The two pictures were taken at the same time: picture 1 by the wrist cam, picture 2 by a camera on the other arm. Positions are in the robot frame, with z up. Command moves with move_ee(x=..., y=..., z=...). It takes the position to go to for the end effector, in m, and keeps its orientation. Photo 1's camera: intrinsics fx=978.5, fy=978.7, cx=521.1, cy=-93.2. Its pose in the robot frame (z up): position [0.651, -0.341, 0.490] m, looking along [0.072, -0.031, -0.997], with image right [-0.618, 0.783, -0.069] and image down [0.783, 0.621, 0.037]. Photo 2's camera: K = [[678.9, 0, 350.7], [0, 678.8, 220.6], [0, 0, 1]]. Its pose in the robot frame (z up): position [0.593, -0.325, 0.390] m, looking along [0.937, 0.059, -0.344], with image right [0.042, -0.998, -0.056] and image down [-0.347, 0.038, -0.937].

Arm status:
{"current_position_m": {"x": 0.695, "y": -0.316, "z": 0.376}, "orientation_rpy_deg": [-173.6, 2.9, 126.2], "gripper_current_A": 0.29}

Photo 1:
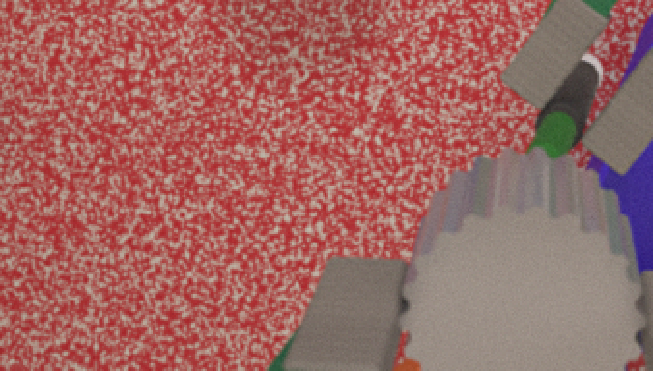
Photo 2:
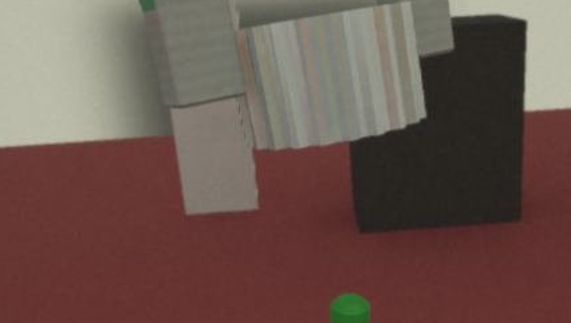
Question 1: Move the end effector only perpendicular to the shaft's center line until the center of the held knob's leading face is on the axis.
move_ee(x=0.692, y=-0.319, z=0.376)

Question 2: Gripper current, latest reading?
0.29 A

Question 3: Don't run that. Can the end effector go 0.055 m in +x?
move_ee(x=0.750, y=-0.316, z=0.376)
